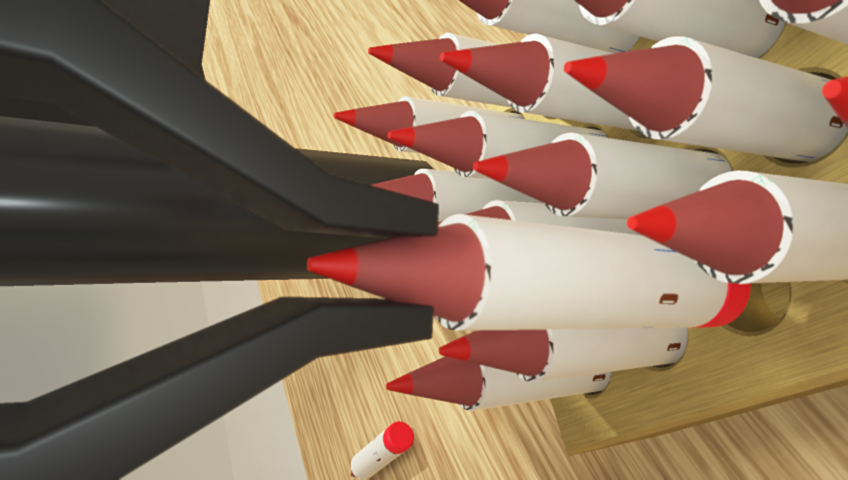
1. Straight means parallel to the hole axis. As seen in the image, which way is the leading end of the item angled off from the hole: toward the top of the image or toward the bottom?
bottom
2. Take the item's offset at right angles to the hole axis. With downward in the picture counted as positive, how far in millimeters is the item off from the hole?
-1.4 mm
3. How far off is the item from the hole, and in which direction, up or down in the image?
1.4 mm up
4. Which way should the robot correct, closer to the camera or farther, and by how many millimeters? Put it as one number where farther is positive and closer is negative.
+3.0 mm
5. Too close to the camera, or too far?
Too close.
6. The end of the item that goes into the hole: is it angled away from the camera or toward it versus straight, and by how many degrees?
Away from the camera, 2°
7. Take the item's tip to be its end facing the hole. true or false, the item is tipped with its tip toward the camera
false
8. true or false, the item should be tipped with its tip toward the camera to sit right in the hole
true
